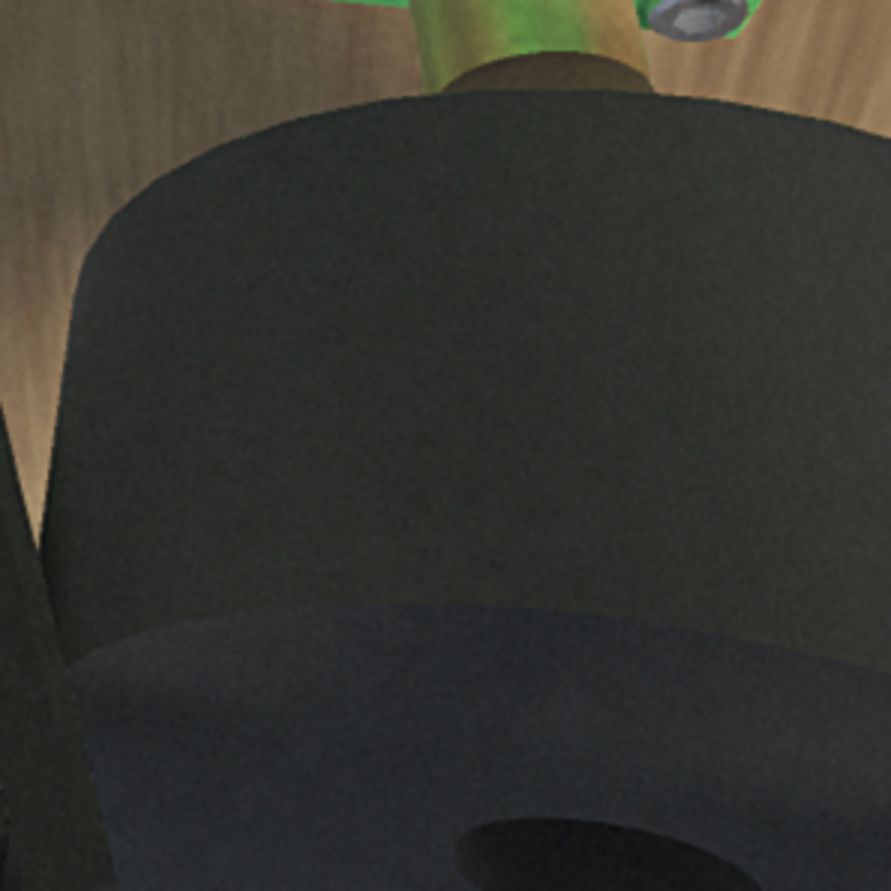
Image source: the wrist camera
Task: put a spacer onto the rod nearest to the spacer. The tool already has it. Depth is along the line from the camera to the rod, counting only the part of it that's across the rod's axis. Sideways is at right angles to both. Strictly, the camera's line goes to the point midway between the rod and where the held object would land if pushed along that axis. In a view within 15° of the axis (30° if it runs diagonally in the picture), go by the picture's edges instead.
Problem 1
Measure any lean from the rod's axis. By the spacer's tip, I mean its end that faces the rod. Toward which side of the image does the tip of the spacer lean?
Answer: Right
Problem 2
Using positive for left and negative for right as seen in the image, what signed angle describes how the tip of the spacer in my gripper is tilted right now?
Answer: -9°
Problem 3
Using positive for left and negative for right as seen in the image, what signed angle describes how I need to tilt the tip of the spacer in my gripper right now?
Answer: 9°
